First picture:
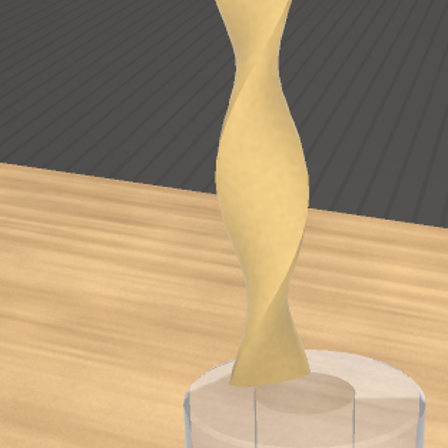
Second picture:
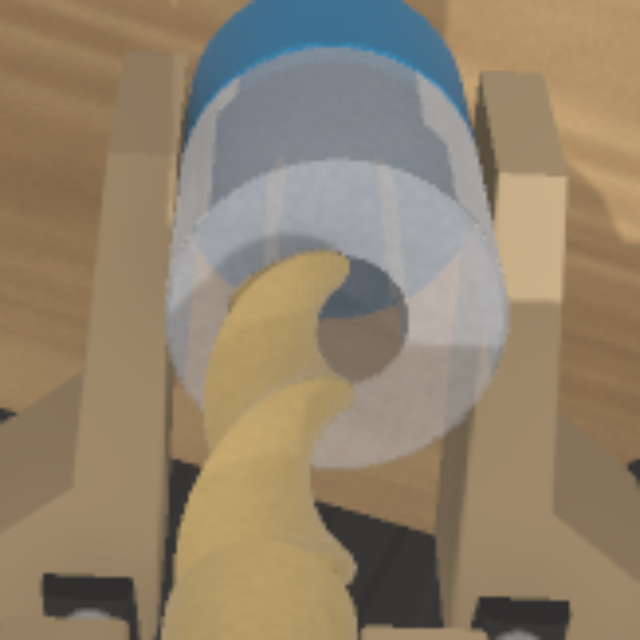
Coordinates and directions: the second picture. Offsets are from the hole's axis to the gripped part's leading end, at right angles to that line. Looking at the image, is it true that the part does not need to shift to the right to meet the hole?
No

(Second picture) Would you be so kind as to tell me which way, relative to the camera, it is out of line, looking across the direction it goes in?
Toward the camera

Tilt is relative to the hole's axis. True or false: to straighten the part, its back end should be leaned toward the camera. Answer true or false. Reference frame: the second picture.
false

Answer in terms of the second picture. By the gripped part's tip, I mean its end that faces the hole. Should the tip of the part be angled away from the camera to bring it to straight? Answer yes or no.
no

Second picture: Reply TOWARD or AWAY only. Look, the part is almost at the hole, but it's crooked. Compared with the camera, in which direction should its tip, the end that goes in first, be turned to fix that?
TOWARD
